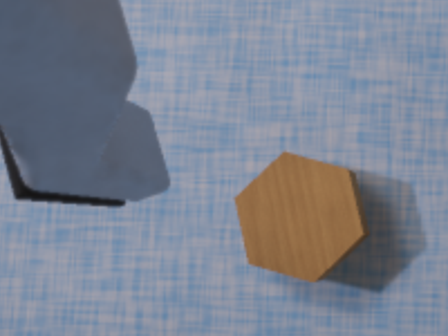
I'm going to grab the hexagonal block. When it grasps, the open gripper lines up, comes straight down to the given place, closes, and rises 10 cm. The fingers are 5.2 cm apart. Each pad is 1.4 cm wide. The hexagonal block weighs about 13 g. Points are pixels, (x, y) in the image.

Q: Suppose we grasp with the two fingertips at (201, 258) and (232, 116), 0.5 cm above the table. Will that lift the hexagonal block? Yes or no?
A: No
